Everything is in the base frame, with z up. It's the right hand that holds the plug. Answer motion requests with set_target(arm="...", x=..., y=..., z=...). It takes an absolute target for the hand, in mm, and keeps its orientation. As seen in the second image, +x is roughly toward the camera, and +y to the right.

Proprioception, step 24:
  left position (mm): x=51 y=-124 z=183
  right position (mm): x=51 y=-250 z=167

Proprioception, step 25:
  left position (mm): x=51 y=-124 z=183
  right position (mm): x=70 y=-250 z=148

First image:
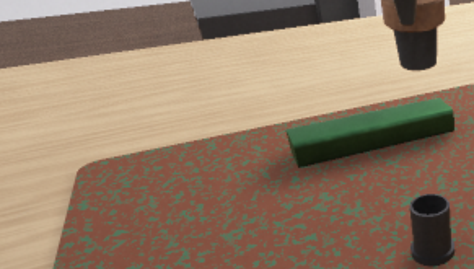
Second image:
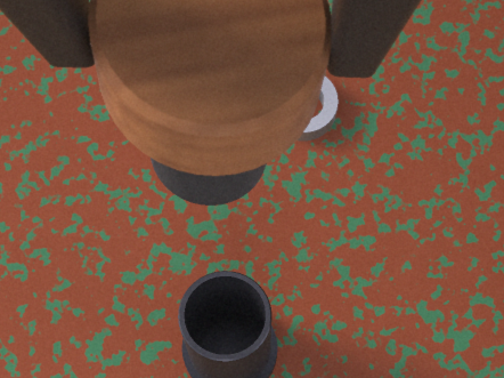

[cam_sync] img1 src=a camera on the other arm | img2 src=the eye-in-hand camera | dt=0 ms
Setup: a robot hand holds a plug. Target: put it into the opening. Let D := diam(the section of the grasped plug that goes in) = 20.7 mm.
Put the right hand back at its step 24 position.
set_target(arm="right", x=51, y=-250, z=167)

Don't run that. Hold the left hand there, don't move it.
set_target(arm="left", x=51, y=-124, z=183)
